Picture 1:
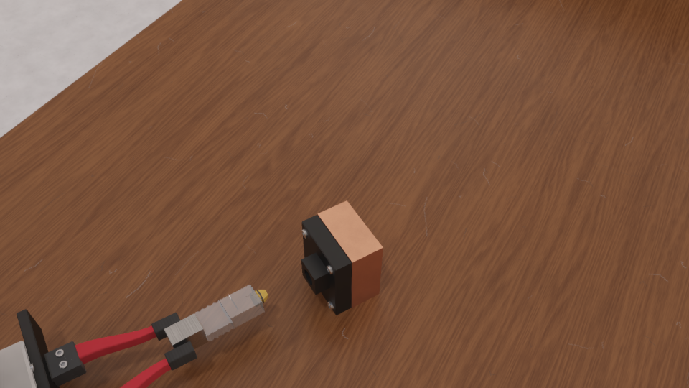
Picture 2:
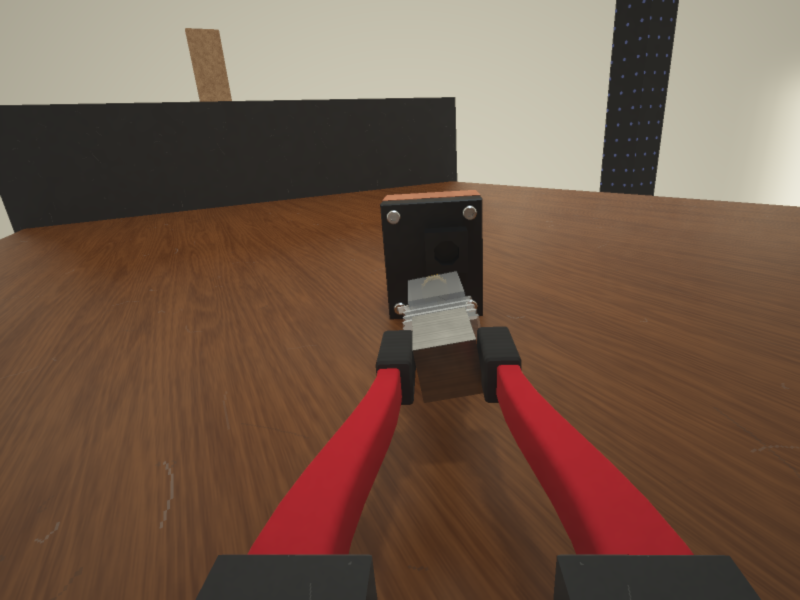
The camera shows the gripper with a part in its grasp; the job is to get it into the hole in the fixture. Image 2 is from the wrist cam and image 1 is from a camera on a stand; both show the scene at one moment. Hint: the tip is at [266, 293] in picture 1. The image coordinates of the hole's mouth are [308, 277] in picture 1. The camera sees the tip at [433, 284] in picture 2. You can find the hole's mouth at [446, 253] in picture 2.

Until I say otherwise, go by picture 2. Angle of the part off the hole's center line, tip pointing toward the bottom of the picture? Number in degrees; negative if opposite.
0
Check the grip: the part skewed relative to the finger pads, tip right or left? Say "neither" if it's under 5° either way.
neither
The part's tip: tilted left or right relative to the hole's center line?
Left
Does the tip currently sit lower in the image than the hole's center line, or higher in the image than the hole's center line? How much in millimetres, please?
Lower, 4.7 mm
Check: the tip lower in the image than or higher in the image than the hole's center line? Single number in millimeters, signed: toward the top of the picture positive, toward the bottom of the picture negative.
-4.7
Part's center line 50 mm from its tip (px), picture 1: [191, 332]
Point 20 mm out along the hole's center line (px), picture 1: [279, 291]
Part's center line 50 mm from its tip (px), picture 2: [444, 345]
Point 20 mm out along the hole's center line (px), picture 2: [448, 266]
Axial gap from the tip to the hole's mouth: 26.7 mm
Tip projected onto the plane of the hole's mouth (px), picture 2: [433, 264]
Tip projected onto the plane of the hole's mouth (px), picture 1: [304, 274]
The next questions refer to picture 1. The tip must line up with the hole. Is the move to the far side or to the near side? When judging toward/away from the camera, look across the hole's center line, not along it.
Near side
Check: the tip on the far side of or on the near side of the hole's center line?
Far side
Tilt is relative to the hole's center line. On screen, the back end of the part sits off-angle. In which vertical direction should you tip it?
Up
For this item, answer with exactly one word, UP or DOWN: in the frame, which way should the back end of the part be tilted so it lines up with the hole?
UP
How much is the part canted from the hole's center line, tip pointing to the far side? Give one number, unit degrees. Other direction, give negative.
1
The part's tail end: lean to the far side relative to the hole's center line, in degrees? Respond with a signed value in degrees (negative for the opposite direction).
-1
